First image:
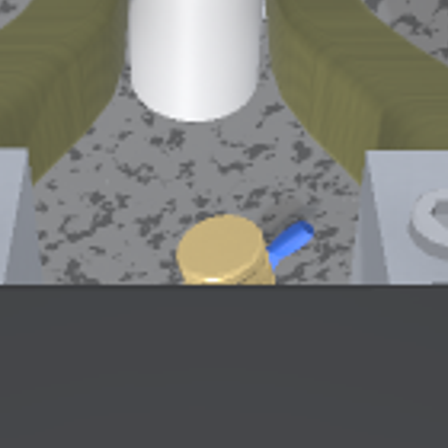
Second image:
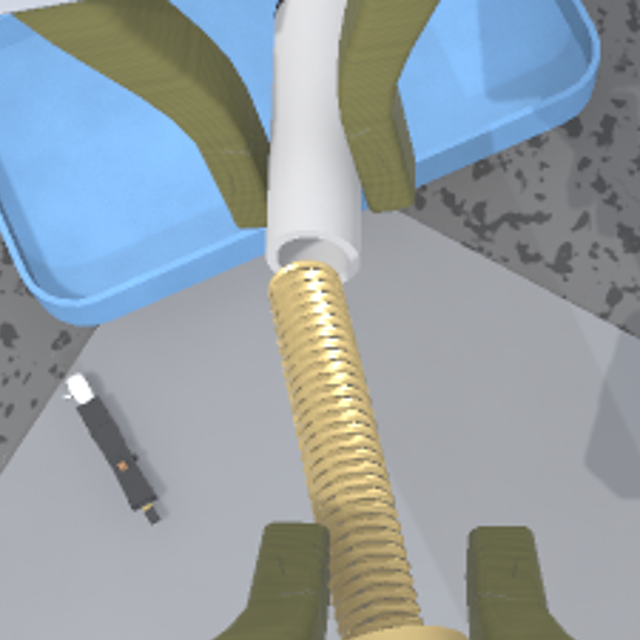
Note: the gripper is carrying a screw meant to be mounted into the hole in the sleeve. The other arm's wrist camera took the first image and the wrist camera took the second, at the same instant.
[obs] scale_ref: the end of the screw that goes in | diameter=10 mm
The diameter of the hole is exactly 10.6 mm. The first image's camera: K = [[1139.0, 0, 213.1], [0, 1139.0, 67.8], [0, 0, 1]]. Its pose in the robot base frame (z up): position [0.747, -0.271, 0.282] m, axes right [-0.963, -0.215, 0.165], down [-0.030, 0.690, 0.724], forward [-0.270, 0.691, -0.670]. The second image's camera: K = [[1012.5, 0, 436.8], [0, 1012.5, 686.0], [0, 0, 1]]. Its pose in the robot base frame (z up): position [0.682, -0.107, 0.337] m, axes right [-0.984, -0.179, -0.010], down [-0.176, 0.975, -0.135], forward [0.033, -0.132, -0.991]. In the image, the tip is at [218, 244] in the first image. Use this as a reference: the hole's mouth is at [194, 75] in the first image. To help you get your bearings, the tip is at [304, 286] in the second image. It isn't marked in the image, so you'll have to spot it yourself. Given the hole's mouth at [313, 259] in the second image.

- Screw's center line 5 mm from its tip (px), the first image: [228, 276]
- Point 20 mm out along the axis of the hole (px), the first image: [190, 194]
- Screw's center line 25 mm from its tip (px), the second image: [339, 443]
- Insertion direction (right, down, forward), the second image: [0.00, -0.98, 0.19]
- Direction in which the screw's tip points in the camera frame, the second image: [-0.22, -0.91, 0.36]
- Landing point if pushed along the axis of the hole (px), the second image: [307, 199]
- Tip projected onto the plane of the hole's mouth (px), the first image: [223, 165]
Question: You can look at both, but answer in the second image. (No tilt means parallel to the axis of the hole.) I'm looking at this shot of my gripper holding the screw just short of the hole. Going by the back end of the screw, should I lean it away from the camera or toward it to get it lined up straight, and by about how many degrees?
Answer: Away from the camera, 12°
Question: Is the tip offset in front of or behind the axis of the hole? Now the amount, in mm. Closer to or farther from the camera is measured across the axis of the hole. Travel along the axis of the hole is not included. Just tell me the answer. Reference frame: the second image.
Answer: 13.2 mm in front
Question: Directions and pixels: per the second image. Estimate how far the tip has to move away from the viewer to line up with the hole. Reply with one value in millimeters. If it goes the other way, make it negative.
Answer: 13.2
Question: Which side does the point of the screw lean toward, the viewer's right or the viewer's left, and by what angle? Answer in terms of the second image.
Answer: The viewer's left, 11°
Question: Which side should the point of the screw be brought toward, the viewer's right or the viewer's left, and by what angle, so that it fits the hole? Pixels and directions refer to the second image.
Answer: The viewer's right, 11°
